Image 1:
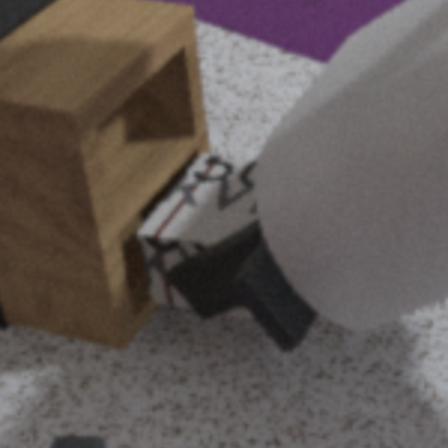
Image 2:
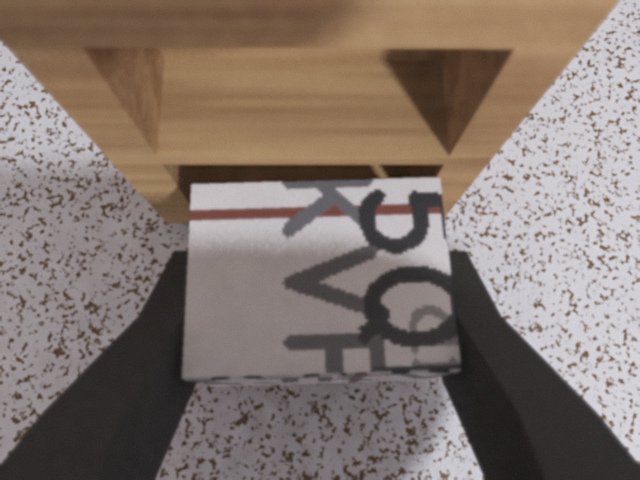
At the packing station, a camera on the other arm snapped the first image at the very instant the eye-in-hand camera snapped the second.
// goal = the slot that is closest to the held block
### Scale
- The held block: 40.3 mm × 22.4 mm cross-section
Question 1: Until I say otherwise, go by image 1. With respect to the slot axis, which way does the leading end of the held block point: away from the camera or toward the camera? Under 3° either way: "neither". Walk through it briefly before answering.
If it were straight, the held block would be seen about 64° from end-on
It's seen about 63° from end-on
Its rear end leans 64 - 63 = 1° toward the camera, so its leading end points away from the camera
Answer: neither

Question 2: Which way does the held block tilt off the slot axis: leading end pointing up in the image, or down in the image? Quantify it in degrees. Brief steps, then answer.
Leading end at (177, 226)
10 mm back along its center line: (210, 230)
If it were straight, that would be at (210, 232)
The difference has a component of 2.0 px up in the image
At about 3.69 px/mm, that's 2.0 / 3.69 = 0.5 mm
Its rear end leans asin(0.5 / 10) = 3° that way, so its leading end points down in the image
Answer: 3° down

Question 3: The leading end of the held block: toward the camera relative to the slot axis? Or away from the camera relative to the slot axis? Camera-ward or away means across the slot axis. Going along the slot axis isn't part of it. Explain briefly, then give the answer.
Image 1: leading end at (177, 226), slot at (166, 230)
Image 2: leading end at (316, 205), slot at (305, 193)
Let g be the gap along the axis, d the offset away from image 1's camera, and s the offset downward in image 1
s ≈ -1.9 mm
In image 1 it looks 2.7 mm out along the axis: 0.89 g + 0.45 d = 2.7
In image 2 it looks 2.1 mm across the axis (right is positive): 0.79 d - 0.61 s = 2.1
Solving: g = 2.4 mm, d = 1.2 mm
Answer: Away

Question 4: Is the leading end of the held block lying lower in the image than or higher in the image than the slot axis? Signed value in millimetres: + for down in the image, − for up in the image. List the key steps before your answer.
Leading end at (177, 226), slot at (166, 230)
Gap along the axis ≈ 2.4 mm
Pushed straight in, it lands at (170, 224)
Its miss has a component of 6.9 px up in the image
Scale that way ≈ 3.66 px/mm
Offset = 6.9 / 3.66 = 1.9 mm
Answer: -1.9
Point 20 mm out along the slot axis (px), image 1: (232, 244)
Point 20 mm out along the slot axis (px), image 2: (305, 301)
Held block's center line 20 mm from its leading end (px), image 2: (319, 313)
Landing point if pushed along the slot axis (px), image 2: (316, 192)

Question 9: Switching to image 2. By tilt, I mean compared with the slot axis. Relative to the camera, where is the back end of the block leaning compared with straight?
Toward the camera

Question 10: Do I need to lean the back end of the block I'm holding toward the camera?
No.
